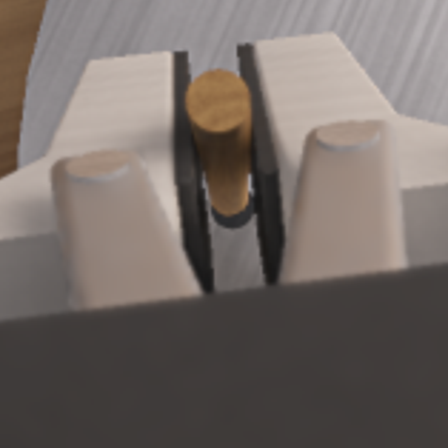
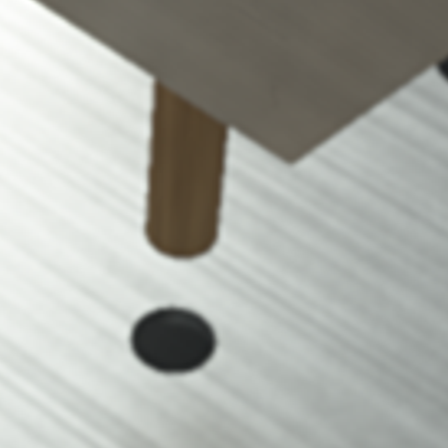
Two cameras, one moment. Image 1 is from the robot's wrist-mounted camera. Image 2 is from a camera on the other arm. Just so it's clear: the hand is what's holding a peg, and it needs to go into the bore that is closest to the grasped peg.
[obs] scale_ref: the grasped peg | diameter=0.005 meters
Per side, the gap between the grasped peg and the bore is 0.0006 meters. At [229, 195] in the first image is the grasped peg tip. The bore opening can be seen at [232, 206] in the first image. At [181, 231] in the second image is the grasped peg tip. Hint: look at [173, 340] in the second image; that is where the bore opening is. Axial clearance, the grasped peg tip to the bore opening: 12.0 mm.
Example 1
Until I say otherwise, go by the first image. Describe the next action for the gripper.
It's lined up and straight, so guide it straight in.
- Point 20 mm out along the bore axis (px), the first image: [230, 186]
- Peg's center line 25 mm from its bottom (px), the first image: [225, 165]
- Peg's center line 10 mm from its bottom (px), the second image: [189, 126]
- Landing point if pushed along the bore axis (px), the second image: [172, 343]
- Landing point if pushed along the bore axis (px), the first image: [230, 206]
